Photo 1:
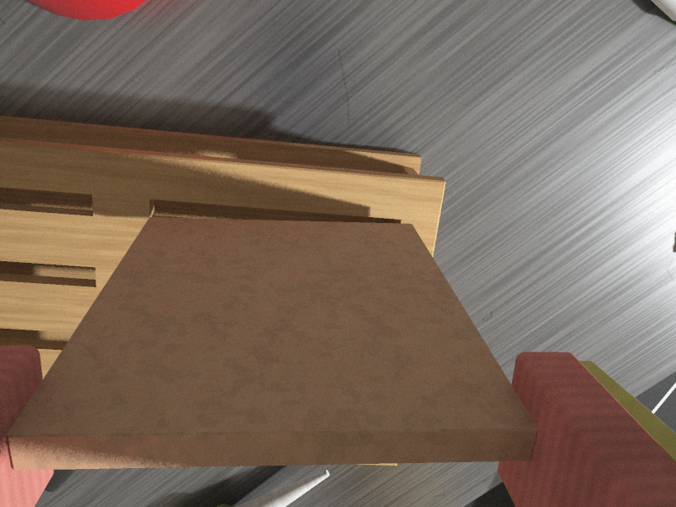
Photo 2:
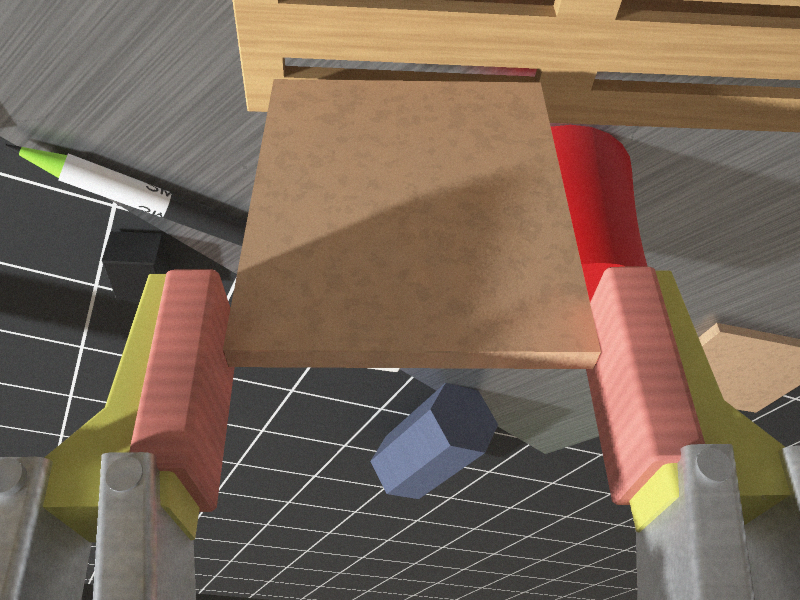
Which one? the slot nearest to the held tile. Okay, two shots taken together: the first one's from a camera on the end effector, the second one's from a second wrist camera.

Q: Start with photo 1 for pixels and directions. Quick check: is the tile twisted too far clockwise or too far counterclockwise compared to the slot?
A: counterclockwise
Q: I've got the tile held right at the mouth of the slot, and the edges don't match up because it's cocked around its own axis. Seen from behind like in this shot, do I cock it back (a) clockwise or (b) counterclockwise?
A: a
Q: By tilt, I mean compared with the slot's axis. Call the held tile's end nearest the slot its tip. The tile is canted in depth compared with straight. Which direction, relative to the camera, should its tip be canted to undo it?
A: Away from the camera
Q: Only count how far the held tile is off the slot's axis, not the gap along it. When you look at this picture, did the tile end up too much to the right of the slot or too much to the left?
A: right
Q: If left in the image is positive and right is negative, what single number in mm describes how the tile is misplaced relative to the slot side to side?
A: -1.7 mm
